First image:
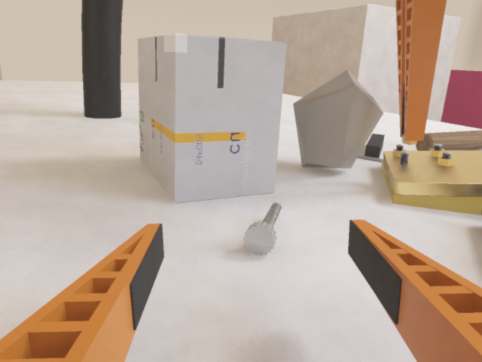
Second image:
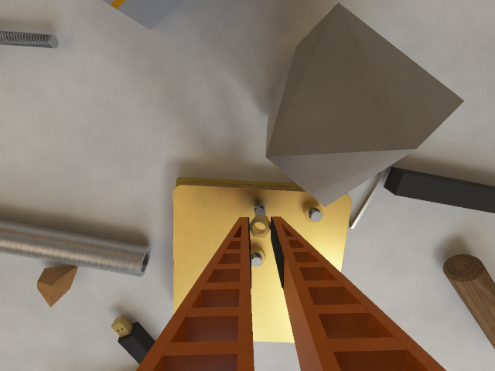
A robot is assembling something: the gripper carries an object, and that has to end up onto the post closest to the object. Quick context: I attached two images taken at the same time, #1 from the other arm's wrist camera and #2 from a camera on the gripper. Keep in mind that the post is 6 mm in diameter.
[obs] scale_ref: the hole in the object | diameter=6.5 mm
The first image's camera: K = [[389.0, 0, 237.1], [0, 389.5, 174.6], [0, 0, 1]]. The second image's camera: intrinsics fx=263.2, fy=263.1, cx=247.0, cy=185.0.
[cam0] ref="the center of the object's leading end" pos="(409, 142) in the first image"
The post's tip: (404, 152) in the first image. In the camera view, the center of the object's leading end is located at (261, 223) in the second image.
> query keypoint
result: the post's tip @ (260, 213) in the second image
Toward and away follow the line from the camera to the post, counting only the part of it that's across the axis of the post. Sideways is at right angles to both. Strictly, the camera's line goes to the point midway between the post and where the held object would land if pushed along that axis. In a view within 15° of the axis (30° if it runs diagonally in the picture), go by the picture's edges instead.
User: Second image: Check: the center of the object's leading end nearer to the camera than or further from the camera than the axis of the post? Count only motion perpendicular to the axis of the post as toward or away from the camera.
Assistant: Further
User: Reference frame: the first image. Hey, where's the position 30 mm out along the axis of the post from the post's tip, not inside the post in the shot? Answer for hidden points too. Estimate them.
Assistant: (406, 111)
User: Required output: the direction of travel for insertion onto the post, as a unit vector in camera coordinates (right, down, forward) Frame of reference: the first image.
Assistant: [0.06, 0.97, 0.25]
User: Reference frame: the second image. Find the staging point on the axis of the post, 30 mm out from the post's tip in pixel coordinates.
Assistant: (264, 238)
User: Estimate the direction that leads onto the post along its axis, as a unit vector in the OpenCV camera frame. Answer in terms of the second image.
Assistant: [-0.01, -0.24, 0.97]
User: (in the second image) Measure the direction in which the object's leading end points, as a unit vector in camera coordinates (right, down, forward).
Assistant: [0.26, -0.29, 0.92]
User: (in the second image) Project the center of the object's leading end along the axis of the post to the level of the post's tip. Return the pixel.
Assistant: (260, 218)
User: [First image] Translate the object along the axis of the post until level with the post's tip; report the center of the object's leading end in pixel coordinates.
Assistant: (408, 152)
